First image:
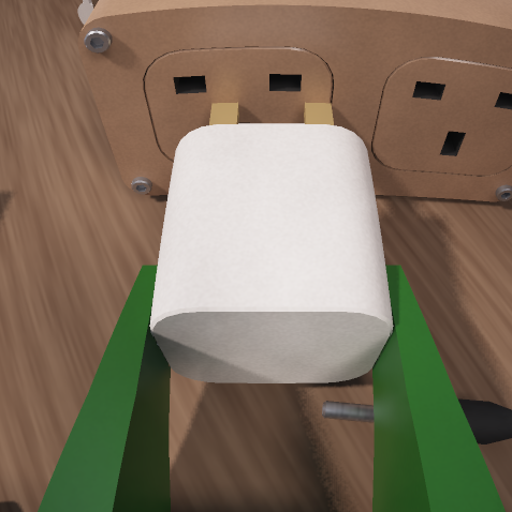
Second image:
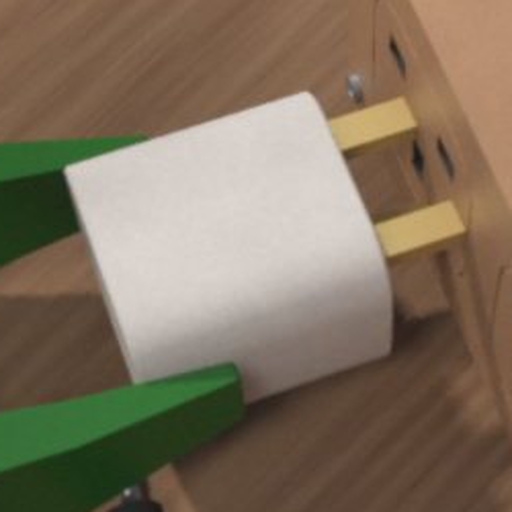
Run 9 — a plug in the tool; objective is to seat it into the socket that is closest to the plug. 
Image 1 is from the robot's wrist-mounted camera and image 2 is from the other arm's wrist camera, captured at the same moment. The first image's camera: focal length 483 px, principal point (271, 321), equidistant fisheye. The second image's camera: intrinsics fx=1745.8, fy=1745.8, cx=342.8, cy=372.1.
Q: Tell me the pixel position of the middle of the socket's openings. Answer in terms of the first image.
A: (239, 113)
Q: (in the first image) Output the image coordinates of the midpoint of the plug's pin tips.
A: (271, 135)
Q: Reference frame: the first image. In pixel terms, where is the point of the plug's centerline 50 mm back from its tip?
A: (271, 309)
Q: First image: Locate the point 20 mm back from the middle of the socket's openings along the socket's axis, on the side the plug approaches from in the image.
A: (235, 171)
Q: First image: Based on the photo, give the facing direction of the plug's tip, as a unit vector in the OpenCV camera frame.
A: [0.00, -0.90, 0.43]
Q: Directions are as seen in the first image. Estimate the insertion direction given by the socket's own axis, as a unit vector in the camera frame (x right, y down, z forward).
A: [0.00, -0.90, 0.43]
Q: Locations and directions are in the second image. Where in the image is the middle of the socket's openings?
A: (419, 137)
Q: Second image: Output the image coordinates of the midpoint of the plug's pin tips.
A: (433, 196)
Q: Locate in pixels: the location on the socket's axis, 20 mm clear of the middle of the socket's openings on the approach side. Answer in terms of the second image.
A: (310, 172)
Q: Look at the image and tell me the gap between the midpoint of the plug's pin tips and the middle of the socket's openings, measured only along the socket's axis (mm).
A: 0.2 mm
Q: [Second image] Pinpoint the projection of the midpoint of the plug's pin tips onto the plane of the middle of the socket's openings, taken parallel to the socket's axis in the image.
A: (434, 196)
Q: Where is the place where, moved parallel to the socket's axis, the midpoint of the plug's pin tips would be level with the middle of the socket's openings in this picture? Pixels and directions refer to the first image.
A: (271, 135)
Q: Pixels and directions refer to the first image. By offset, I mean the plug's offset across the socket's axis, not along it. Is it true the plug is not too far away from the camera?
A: No
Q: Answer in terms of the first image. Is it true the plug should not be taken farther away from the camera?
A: Yes
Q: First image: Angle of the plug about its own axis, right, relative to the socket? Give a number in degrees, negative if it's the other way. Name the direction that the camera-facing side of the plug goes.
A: 0
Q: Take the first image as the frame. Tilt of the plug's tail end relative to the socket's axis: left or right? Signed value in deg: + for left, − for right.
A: 0
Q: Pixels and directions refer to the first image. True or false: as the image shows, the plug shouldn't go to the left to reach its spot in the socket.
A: False
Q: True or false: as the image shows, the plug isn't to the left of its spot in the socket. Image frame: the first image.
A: True
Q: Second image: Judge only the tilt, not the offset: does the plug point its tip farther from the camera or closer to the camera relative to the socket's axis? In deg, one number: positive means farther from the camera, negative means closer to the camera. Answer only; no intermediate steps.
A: 0
